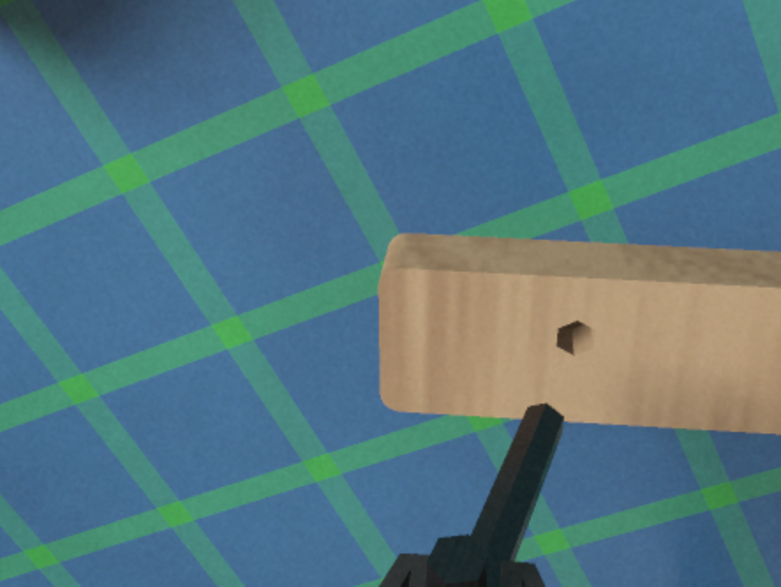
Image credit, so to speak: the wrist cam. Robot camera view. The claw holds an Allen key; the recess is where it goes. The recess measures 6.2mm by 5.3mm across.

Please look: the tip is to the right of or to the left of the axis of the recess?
Left
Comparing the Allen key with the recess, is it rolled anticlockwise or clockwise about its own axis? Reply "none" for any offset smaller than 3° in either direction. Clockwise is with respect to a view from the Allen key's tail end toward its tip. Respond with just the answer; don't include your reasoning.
none
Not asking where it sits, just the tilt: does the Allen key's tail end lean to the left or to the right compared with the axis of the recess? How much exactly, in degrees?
Left, 17°
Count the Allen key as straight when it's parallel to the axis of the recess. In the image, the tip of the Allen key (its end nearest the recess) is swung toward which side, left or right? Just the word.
right
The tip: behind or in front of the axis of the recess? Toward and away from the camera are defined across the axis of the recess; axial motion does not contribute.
In front
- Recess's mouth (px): (575, 338)
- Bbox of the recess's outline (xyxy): [556, 321, 595, 355]
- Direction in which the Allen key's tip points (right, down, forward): [0.36, -0.39, 0.85]
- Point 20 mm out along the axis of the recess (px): (588, 438)
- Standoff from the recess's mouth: 16.7 mm
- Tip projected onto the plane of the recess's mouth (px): (541, 337)
